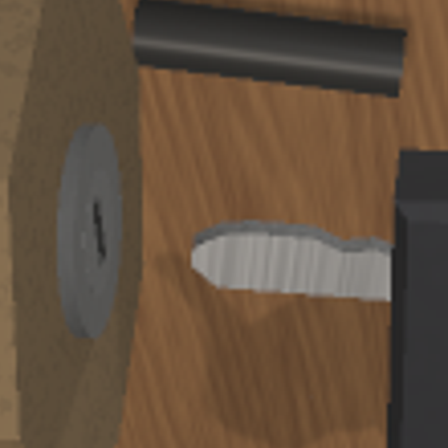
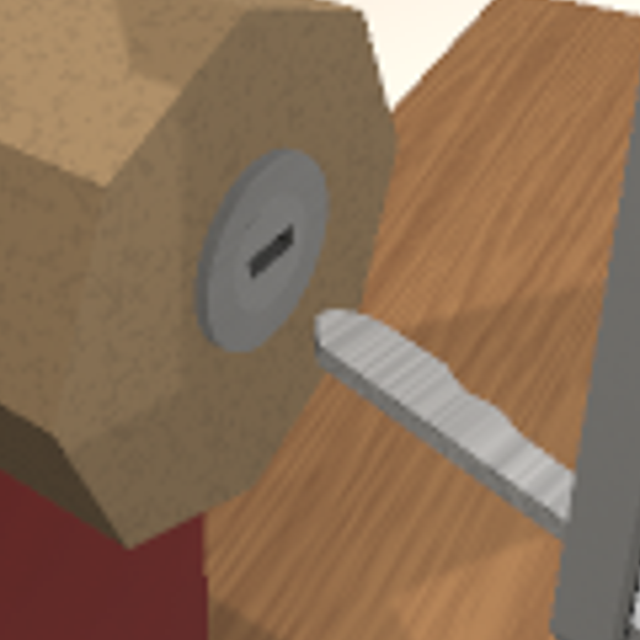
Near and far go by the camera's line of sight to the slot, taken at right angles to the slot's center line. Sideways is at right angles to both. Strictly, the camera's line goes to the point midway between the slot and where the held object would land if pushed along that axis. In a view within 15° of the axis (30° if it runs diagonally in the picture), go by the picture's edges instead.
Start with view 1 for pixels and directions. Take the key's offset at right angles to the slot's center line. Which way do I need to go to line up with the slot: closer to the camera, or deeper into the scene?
Closer to the camera.

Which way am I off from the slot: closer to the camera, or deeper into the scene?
Deeper into the scene.

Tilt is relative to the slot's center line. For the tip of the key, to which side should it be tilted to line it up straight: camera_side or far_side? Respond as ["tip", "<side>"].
["tip", "far_side"]

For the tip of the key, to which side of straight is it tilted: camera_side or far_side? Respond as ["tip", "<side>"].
["tip", "camera_side"]

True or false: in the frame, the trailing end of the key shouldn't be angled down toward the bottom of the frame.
True

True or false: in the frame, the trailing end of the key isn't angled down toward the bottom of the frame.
False

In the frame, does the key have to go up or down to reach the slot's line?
It has to go up in the frame.

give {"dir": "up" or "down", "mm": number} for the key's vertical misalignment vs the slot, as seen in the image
{"dir": "down", "mm": 1.6}
